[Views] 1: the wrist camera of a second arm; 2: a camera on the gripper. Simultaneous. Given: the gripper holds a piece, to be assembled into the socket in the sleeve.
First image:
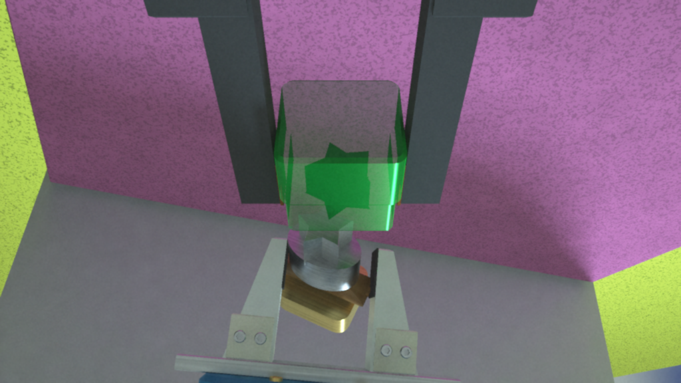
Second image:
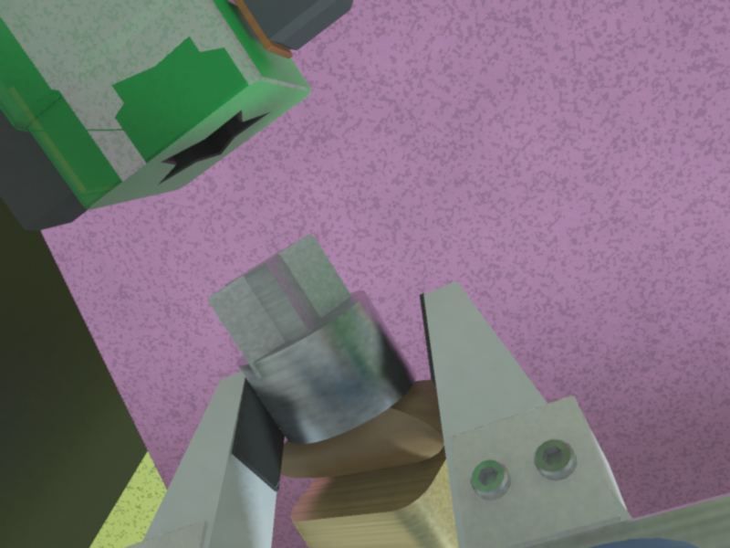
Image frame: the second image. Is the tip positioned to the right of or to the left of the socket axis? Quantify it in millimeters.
Left, 5.0 mm
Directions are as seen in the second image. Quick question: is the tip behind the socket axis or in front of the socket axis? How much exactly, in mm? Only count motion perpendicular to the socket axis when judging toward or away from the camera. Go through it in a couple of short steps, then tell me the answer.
The second image: tip at [258, 265], socket at [211, 145]
The first image: tip at [324, 224], socket at [340, 192]
Let g be the gap along the axis, d the offset away from the second image's camera, and s the offset to the right in the second image
s ≈ -5.0 mm
In the second image it looks 21.9 mm out along the axis: 0.98 g + 0.19 d = 21.9
In the first image it looks 12.4 mm out along the axis: 0.64 g - 0.71 d - 0.29 s = 12.4
Solving: g = 21.6 mm, d = 4.0 mm
So: Behind, 4.0 mm
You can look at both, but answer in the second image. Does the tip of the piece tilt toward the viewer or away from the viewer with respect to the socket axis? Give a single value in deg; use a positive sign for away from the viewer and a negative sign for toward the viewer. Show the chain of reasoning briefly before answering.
Tip at [258, 265]
50 mm back along its center line: [400, 486]
If it were straight, that would be at [407, 483]
The difference has a component of 1.8 px away from the viewer
At about 2.35 px/mm, that's 1.8 / 2.35 = 0.8 mm
Its back end leans asin(0.8 / 50) = 1° that way, so its tip points toward the viewer
So: -1
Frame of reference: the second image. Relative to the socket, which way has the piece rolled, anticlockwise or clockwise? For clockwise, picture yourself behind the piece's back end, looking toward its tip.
Anticlockwise
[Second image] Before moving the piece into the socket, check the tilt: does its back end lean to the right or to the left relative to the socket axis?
Left
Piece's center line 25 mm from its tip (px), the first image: [324, 259]
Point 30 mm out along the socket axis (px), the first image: [340, 240]
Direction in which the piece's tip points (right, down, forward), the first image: [0.03, -0.64, -0.77]
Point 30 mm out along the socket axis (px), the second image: [308, 289]
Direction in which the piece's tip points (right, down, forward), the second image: [-0.52, -0.84, -0.12]
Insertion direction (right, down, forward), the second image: [-0.55, -0.83, -0.10]
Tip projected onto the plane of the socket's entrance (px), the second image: [189, 164]
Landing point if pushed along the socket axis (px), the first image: [323, 188]
